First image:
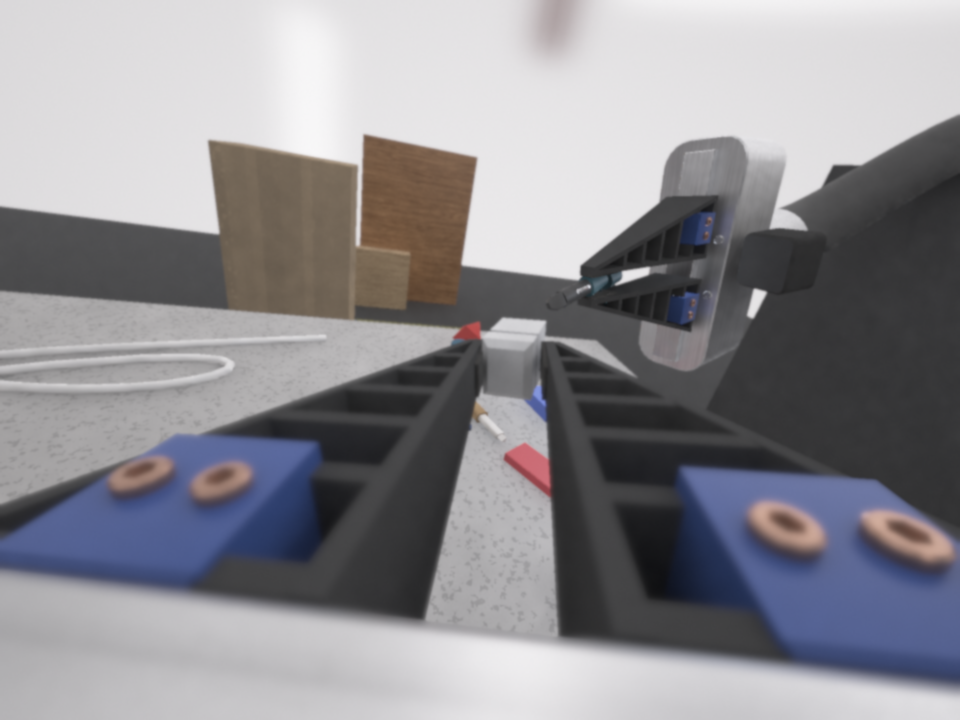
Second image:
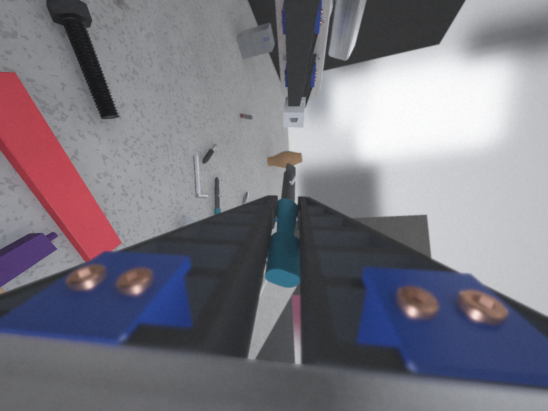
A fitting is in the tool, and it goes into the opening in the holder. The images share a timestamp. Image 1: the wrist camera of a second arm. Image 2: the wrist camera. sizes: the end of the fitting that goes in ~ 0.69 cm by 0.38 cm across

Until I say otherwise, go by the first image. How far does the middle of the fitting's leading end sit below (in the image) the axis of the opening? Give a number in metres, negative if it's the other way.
-0.002
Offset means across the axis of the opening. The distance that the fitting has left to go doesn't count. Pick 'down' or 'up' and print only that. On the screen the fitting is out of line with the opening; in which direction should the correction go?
down
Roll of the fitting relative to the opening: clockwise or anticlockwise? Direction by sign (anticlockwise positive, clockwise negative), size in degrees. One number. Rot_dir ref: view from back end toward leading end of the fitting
-28
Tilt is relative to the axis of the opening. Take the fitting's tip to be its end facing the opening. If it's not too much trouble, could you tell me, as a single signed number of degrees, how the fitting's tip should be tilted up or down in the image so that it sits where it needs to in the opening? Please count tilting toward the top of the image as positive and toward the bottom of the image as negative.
+3°
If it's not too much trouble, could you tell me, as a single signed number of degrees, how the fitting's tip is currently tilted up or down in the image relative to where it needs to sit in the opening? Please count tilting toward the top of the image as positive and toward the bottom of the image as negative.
-3°
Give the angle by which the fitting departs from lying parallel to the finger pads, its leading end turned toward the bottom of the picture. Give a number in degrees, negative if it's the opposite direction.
0
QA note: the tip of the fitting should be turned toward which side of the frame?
Right
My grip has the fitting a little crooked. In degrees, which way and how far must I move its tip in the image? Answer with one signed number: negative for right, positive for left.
-18°
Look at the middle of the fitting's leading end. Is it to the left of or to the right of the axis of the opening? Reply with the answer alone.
right
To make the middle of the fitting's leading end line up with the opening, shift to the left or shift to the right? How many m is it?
0.001 m left
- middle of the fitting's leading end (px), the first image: (548, 306)
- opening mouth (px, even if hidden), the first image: (523, 344)
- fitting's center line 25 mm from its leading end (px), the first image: (571, 294)
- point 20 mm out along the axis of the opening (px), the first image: (533, 328)
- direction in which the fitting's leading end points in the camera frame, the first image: [-0.59, 0.34, -0.74]
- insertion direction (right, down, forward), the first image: [-0.30, 0.34, -0.89]
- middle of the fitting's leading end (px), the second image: (290, 165)
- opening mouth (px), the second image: (293, 120)
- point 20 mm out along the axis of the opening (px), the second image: (291, 136)
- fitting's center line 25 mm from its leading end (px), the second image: (288, 185)
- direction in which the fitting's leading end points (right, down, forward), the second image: [0.09, -0.62, 0.78]
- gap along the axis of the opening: 0.051 m
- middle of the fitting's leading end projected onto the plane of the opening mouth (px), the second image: (295, 119)
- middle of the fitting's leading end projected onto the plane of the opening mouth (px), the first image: (526, 339)
